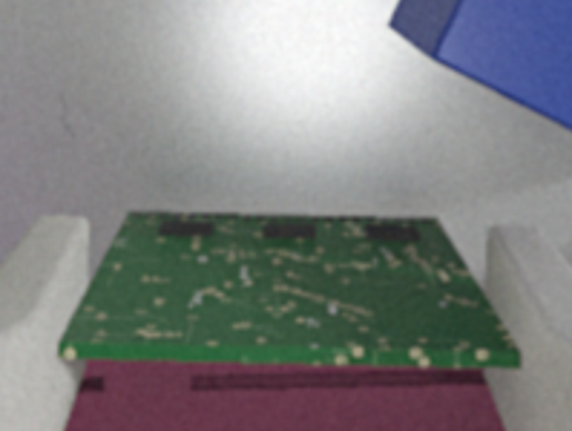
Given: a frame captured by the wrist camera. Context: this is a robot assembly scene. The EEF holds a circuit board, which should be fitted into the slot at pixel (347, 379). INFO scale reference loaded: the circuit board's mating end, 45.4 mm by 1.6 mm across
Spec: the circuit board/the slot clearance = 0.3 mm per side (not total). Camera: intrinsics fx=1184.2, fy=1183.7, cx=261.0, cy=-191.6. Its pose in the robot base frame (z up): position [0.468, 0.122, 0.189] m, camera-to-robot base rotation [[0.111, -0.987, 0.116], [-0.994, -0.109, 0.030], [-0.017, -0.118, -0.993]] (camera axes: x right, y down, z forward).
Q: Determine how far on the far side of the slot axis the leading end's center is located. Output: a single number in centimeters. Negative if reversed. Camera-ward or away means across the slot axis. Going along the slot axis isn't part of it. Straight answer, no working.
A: -2.36
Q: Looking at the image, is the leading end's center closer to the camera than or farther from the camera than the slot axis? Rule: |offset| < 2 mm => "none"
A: Closer
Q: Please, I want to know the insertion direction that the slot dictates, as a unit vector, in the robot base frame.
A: [0.00, 0.00, -1.00]
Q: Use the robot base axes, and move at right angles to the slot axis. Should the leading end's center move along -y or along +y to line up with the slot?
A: -y
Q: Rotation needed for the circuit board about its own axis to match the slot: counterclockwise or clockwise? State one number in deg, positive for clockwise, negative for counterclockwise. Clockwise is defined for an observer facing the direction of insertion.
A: -3
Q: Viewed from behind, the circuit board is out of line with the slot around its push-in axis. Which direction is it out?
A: Clockwise
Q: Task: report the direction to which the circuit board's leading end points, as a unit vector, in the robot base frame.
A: [0.00, 0.01, -1.00]
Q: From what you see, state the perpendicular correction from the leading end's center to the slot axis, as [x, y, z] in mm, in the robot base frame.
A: [-21.6, -11.8, 0.0]
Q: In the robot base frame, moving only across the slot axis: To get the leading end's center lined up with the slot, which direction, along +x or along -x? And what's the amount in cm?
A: -x, 2.16 cm
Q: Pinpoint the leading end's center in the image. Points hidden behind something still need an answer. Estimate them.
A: [282, 219]
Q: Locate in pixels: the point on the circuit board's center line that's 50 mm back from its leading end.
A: [287, 326]
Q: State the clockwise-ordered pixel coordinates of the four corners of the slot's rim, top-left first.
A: [189, 375], [504, 368], [505, 384], [189, 390]
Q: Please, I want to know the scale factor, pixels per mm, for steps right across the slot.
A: 6.9
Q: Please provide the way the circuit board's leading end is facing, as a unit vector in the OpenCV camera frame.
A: [0.01, 0.12, 0.99]
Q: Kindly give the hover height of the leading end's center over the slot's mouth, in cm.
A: 0.13 cm
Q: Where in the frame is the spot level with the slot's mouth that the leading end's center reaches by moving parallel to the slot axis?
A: [282, 217]
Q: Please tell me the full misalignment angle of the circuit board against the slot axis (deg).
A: 1 deg
